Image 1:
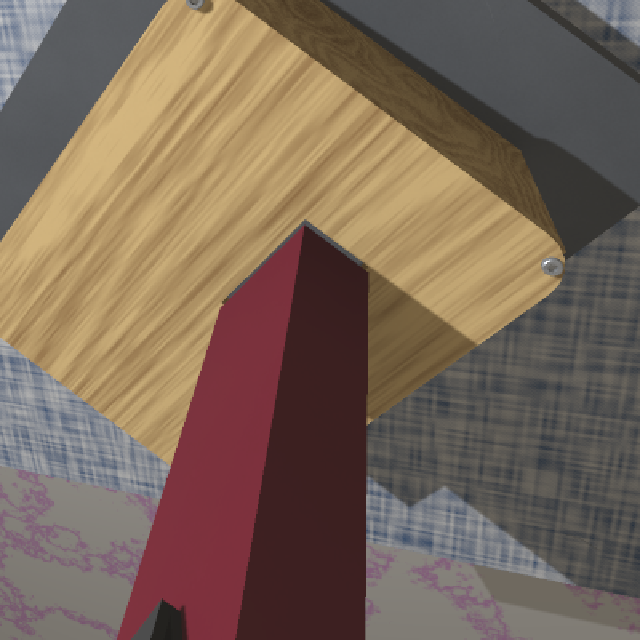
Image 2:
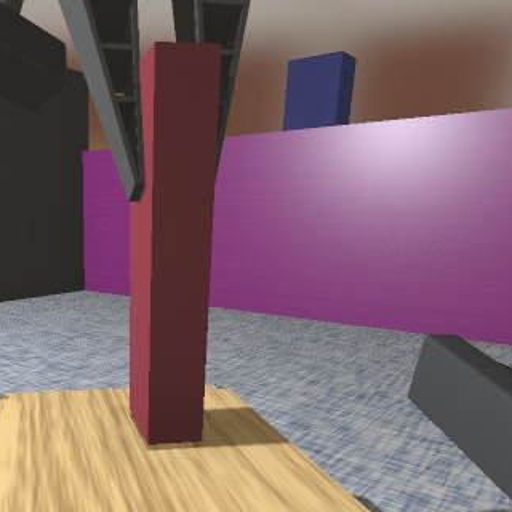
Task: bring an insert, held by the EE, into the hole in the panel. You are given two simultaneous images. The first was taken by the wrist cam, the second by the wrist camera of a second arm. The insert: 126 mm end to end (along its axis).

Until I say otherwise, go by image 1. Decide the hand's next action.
It's lined up and straight, so slide it straight in.
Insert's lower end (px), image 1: (290, 291)
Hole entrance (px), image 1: (291, 285)
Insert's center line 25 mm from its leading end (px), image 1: (278, 363)
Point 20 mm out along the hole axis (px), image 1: (282, 340)
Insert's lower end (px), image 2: (162, 424)
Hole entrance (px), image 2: (162, 429)
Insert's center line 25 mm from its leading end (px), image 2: (164, 362)
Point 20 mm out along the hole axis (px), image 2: (164, 380)
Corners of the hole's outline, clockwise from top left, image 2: (129, 413), (175, 411), (202, 447), (147, 450)
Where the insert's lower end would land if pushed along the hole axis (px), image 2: (162, 429)
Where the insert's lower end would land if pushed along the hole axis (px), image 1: (291, 285)
